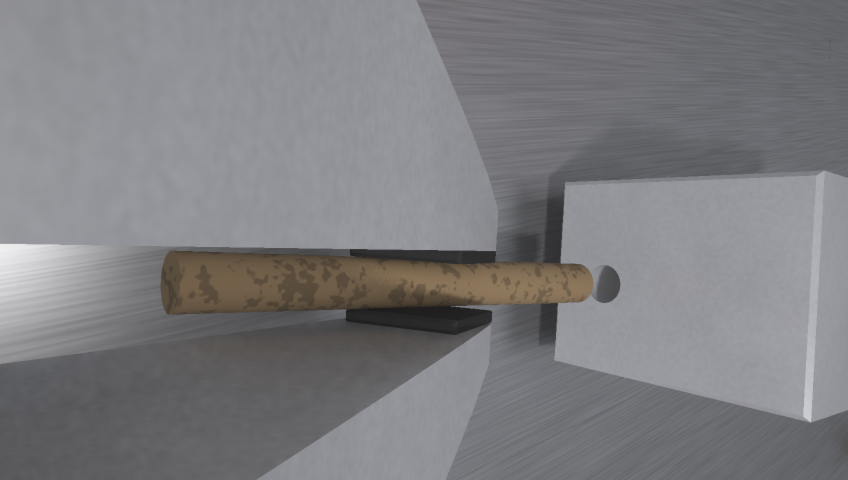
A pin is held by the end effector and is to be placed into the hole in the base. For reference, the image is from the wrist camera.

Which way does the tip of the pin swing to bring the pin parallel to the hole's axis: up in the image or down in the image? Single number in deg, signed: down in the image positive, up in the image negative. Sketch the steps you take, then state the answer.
Tip at [577, 283]
50 mm back along its center line: [350, 282]
If it were straight, that would be at [349, 280]
The difference has a component of 2.3 px down in the image
At about 7.29 px/mm, that's 2.3 / 7.29 = 0.3 mm
Its tail end leans asin(0.3 / 50) = 0° that way
Answer: 0
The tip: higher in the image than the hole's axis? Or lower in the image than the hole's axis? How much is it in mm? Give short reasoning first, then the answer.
Tip at [577, 283], hole at [603, 283]
Gap along the axis ≈ 8.3 mm
Pushed straight in, it lands at [603, 283]
Its miss has a component of 0.5 px up in the image
Scale that way ≈ 5.11 px/mm
Offset = 0.5 / 5.11 = 0.1 mm
Answer: 0.1 mm higher
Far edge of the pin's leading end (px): [561, 282]
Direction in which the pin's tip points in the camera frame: [0.78, 0.05, 0.62]
